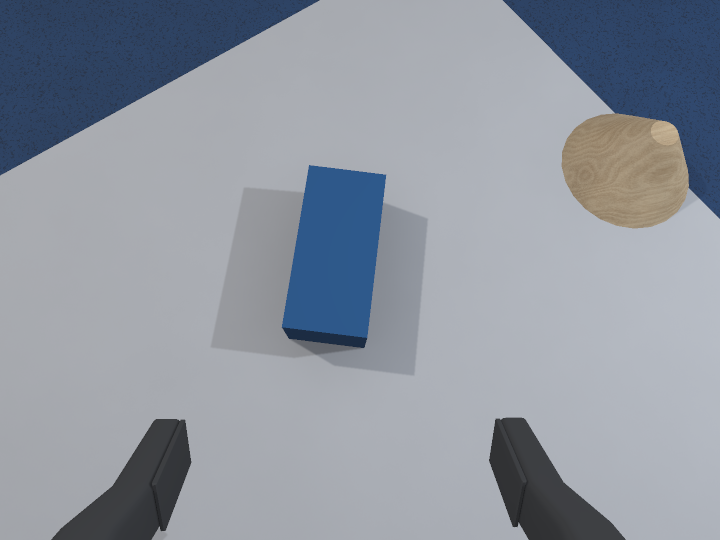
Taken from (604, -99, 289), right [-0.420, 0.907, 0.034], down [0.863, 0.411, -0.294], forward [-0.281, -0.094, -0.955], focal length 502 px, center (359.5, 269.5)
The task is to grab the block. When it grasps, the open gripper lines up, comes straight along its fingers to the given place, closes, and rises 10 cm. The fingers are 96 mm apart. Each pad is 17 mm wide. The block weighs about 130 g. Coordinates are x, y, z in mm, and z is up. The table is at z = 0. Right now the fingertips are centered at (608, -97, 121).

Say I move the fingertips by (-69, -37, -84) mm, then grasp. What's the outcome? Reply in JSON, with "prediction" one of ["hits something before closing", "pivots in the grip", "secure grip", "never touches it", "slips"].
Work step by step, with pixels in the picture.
Open fingertips: (243, 277) and (427, 278)
Their height above the table: 36 mm
Way in: clear.
The fingers overlap it by 6 mm from their tips.
Width at the pads: 44 mm
Once gripped, the pads press on it about 5° from head-on.
Weight: about 130 g
Center of mass: (337, 257)
The pads can hold that.
Answer: {"prediction": "secure grip"}

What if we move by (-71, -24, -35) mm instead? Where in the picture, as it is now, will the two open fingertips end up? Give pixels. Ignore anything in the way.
(250, 253) and (474, 255)

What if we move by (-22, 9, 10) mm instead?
(242, 384) and (552, 384)
